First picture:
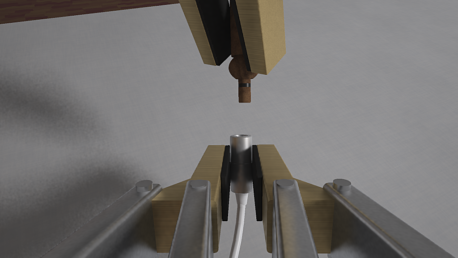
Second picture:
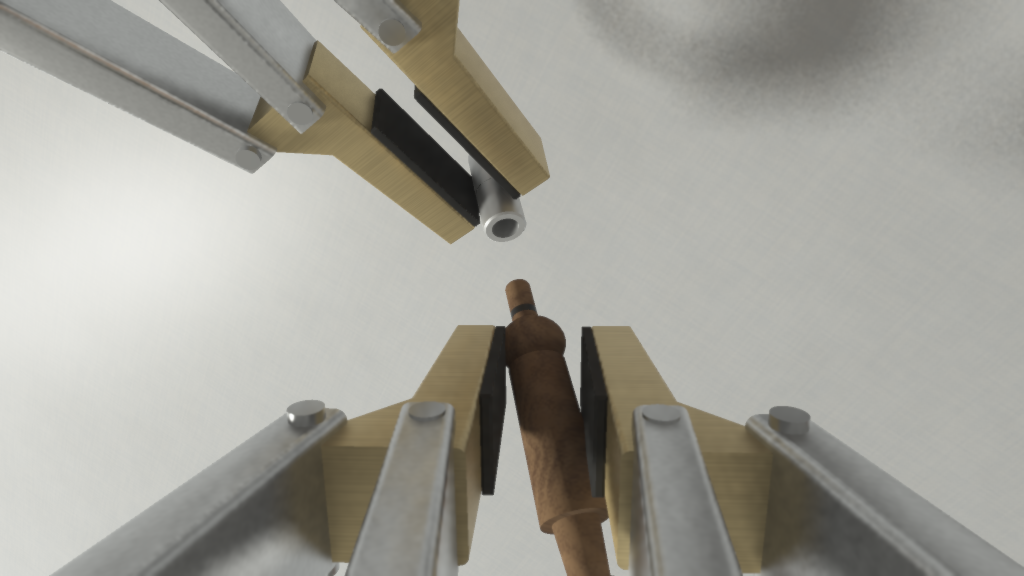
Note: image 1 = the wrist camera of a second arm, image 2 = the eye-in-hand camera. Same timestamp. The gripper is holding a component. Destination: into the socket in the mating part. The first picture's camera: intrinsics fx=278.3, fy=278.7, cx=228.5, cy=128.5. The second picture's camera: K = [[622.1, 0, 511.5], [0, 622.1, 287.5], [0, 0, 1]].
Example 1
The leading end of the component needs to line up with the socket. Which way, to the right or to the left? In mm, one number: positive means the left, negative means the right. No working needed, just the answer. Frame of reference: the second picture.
-0.6

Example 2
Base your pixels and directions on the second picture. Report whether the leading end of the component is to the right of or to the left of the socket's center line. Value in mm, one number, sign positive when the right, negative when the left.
-0.6

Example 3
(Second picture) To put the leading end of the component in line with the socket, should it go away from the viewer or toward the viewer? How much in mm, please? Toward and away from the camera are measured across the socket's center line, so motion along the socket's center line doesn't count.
3.0 mm toward

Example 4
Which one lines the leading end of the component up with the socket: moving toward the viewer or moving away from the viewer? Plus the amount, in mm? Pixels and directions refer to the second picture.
3.0 mm toward

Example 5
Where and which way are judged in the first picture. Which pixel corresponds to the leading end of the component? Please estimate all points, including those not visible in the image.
(244, 102)

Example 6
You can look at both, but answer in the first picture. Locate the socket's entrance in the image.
(240, 135)

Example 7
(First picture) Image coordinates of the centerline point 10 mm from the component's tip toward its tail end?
(244, 79)

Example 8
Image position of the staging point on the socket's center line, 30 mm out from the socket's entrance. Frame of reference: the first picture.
(239, 64)

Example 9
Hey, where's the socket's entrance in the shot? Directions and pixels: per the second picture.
(505, 228)

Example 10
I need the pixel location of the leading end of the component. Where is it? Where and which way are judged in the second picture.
(517, 286)

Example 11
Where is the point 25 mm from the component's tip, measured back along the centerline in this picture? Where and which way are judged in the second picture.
(543, 390)

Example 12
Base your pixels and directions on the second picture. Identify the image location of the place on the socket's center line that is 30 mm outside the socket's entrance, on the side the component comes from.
(534, 341)

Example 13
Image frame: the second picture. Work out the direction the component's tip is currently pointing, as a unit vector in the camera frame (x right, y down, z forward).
[-0.19, -0.78, 0.60]

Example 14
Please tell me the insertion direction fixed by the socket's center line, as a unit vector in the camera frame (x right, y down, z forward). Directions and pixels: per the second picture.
[-0.19, -0.78, 0.60]

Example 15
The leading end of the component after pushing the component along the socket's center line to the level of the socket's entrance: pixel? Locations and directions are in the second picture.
(505, 237)

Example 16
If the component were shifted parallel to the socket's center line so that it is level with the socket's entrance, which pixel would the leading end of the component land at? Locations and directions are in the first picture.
(245, 134)

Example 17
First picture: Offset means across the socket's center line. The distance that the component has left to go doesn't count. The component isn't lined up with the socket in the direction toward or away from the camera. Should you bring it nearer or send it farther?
Nearer

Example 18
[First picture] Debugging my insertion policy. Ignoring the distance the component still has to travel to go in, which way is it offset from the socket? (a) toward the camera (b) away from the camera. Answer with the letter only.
b
